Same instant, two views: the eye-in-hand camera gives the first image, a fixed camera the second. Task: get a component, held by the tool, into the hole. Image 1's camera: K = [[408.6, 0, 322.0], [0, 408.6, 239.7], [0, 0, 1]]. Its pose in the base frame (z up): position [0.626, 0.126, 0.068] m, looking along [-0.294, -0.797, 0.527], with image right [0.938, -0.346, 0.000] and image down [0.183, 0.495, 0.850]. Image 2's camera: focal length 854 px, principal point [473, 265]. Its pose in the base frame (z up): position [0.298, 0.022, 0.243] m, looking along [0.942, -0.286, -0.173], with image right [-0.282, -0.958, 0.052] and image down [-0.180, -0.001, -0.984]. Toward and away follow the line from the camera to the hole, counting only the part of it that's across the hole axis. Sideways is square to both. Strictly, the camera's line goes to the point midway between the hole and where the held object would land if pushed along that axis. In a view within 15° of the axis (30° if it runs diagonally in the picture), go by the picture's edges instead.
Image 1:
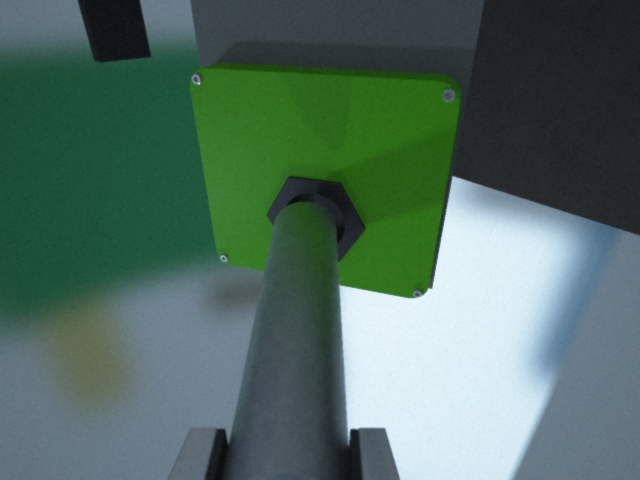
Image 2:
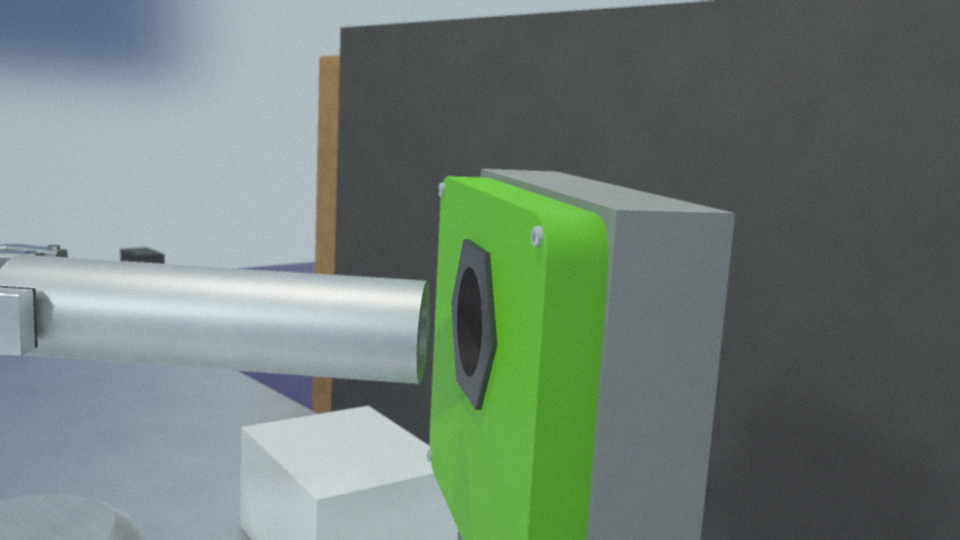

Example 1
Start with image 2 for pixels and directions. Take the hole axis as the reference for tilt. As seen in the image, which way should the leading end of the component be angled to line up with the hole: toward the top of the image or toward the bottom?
top

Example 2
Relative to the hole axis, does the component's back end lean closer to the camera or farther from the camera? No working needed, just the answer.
farther

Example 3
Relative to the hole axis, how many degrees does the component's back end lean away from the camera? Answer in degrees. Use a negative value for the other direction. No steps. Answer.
17

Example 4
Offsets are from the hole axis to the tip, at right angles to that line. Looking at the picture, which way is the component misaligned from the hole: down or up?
Down

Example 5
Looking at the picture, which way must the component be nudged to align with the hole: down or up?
Up

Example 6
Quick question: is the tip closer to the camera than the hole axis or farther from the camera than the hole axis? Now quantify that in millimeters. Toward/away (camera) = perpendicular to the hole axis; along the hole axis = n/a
0.8 mm farther

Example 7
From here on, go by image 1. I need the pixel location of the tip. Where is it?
[304, 230]

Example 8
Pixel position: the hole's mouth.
[313, 222]

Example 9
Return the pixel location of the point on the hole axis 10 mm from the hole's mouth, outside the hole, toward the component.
[308, 231]

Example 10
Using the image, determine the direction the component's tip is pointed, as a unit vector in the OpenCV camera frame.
[0.00, -0.53, 0.85]

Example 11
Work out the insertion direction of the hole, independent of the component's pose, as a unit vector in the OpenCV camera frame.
[0.29, -0.50, 0.81]

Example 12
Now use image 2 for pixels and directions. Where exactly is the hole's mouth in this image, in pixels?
[468, 321]

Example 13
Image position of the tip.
[423, 332]

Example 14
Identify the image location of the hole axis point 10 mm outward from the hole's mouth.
[438, 321]

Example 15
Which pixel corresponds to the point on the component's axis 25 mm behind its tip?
[345, 326]

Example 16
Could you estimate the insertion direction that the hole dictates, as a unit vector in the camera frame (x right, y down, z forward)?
[0.97, 0.01, 0.23]

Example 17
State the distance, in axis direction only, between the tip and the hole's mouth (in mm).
14.6

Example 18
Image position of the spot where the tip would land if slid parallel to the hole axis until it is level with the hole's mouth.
[468, 331]

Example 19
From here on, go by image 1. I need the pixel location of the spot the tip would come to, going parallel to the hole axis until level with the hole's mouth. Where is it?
[313, 217]

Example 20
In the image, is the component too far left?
Yes
